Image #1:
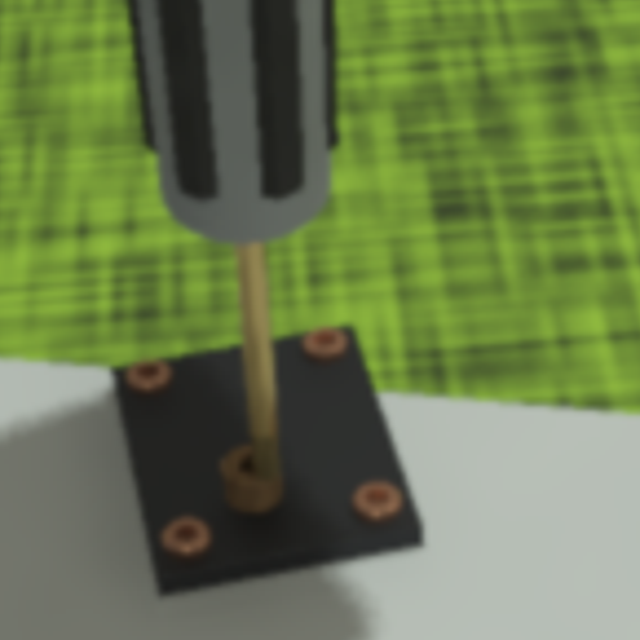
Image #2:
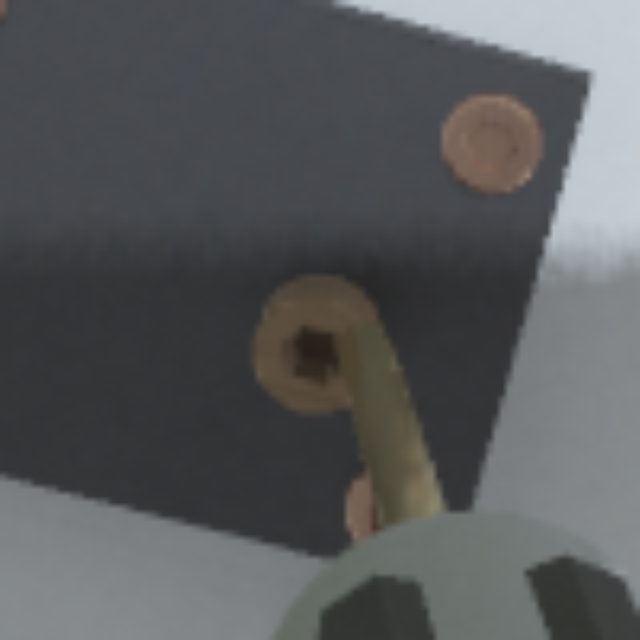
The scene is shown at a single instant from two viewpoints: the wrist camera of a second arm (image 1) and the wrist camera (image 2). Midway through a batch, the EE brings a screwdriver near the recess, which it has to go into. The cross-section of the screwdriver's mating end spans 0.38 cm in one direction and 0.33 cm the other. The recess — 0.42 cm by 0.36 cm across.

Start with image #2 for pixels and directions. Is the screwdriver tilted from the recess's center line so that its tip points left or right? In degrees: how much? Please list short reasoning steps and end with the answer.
Tip at (363, 345)
30 mm back along its center line: (411, 511)
If it were straight, that would be at (322, 498)
The difference has a component of 88.7 px right
At about 17.58 px/mm, that's 88.7 / 17.58 = 5.0 mm
Its tail end leans asin(5.0 / 30) = 10° that way, so its tip points left
Final answer: left, 10°
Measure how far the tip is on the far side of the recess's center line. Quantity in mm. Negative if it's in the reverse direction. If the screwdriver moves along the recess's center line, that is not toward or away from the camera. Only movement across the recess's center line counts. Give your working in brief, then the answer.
Image #2: tip at (363, 345), recess at (313, 356)
Image #1: tip at (266, 472), recess at (250, 463)
Let g be the gap along the axis, d the offset away from image #2's camera, and s the offset to the right in image #2
s ≈ 3.0 mm
In image #2 it looks -1.8 mm out along the axis: 0.31 g + 0.95 d - 0.03 s = -1.8
In image #1 it looks -1.6 mm out along the axis: 0.75 g - 0.04 d - 0.66 s = -1.6
Solving: g = 0.4 mm, d = -1.9 mm
Final answer: -1.9
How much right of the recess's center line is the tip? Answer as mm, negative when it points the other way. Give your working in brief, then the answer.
Tip at (363, 345), recess at (313, 356)
Gap along the axis ≈ 0.4 mm
Pushed straight in, it lands at (364, 343)
Its miss has a component of 44.9 px right
Scale that way ≈ 14.88 px/mm
Offset = 44.9 / 14.88 = 3.0 mm
Final answer: 3.0
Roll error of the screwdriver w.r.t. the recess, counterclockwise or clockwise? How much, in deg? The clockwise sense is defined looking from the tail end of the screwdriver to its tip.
Hard to tell from this view: probably between 3° counterclockwise and 31° counterclockwise. A closer look or another angle would help.
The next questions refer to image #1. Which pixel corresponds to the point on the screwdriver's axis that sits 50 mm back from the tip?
(247, 212)
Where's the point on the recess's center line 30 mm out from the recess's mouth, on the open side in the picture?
(227, 292)
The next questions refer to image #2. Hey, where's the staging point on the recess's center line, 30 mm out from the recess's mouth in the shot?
(263, 511)
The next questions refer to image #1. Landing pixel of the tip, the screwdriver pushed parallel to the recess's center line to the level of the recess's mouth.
(267, 474)
